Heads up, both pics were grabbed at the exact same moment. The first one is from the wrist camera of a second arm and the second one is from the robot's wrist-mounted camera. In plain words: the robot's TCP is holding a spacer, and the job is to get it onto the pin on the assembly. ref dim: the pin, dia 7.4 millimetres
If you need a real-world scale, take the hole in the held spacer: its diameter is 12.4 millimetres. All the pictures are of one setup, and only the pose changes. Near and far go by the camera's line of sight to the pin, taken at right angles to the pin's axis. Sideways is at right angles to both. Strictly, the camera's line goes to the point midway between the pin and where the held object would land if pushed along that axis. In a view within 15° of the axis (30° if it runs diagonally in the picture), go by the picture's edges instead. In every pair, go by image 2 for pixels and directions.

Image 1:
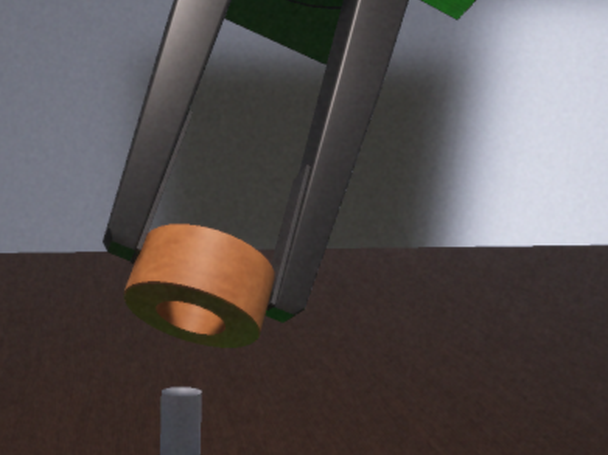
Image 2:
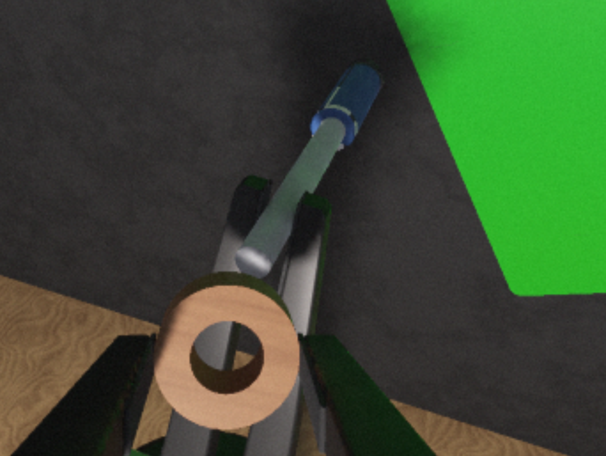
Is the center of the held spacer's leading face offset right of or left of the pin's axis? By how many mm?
right, 3 mm

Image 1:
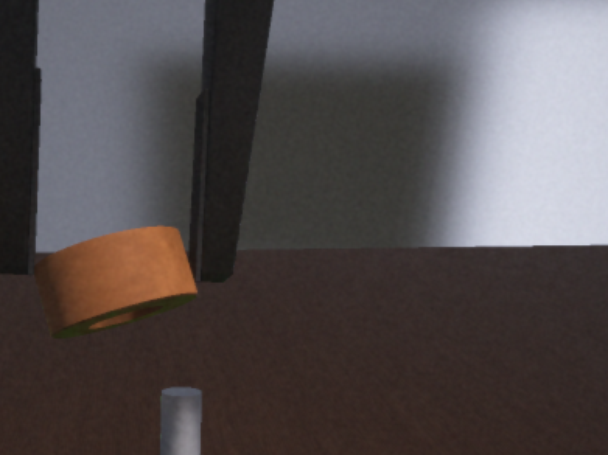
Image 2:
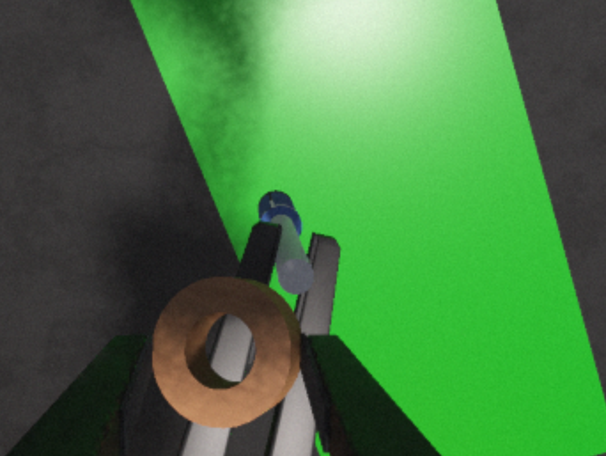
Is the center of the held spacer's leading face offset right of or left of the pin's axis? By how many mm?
left, 12 mm

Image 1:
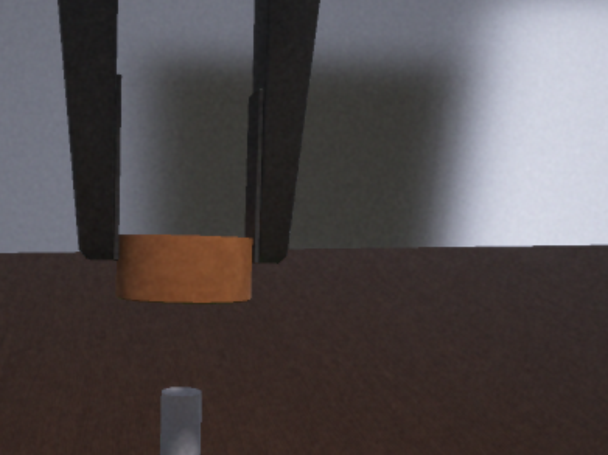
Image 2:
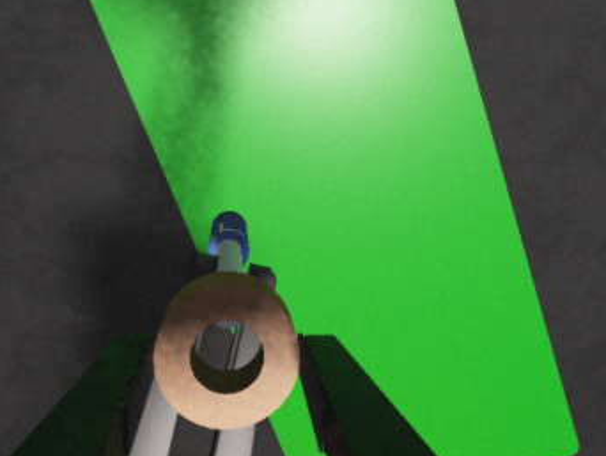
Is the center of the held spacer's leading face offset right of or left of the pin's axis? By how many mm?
0 mm

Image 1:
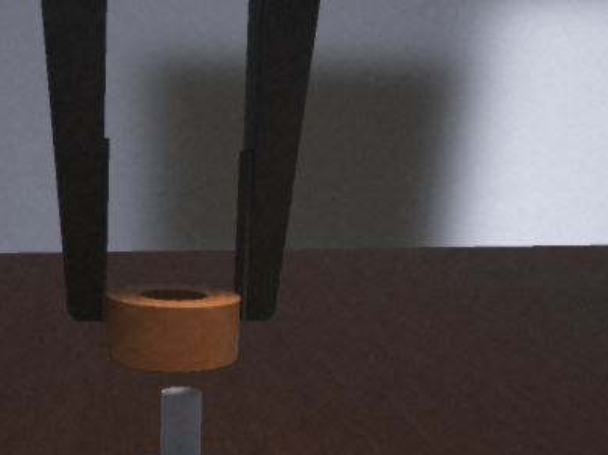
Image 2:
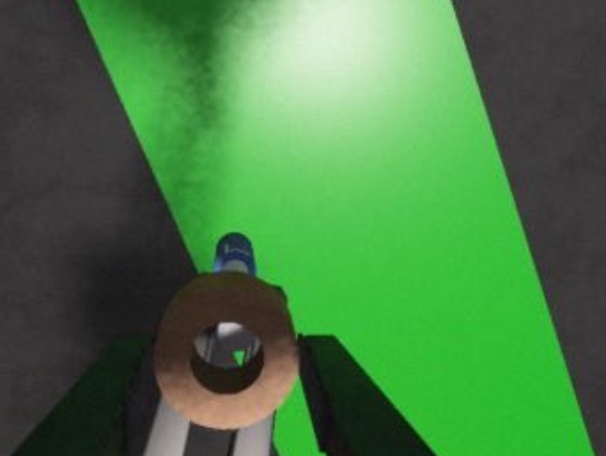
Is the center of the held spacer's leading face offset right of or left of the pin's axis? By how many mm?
left, 2 mm

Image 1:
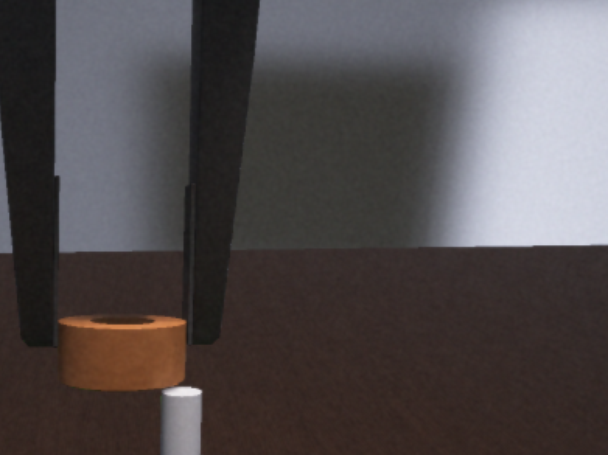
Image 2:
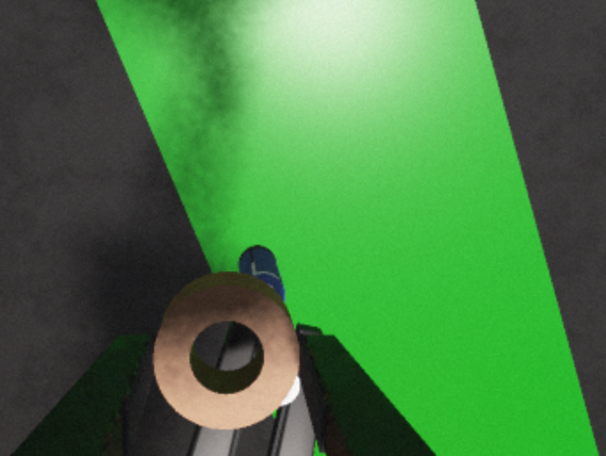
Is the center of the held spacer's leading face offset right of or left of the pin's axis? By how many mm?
left, 9 mm

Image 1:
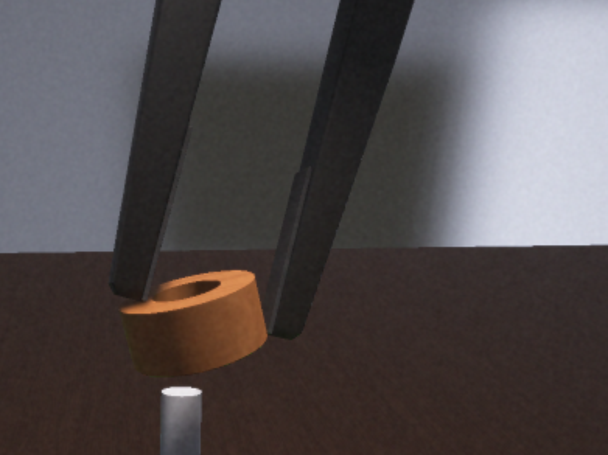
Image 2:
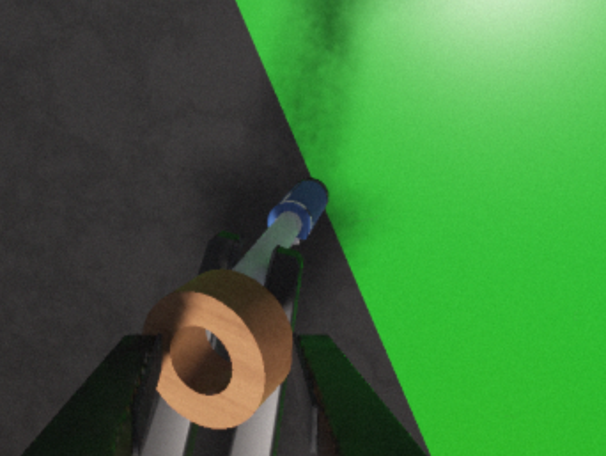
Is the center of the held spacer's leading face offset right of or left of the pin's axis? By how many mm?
right, 3 mm
